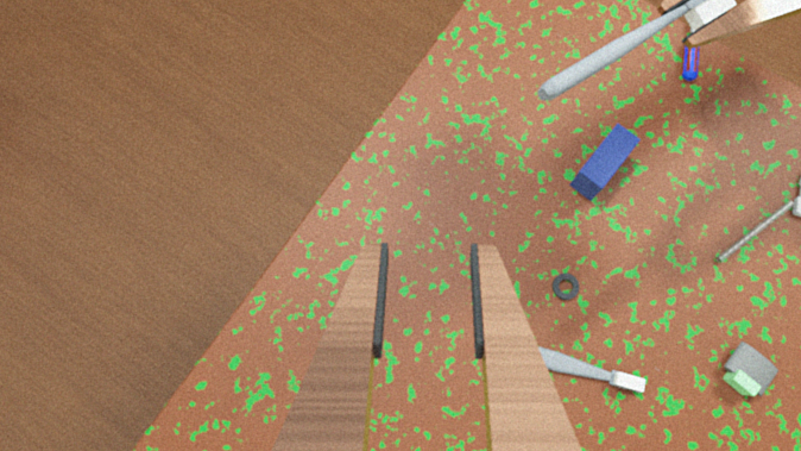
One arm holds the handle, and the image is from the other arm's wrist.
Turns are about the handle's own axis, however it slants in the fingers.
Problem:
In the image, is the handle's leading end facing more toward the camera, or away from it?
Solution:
toward

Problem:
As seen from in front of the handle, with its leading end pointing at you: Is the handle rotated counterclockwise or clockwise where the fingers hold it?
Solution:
clockwise

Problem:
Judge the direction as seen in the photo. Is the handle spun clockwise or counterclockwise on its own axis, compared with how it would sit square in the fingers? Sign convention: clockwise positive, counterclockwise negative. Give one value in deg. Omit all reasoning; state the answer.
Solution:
+9
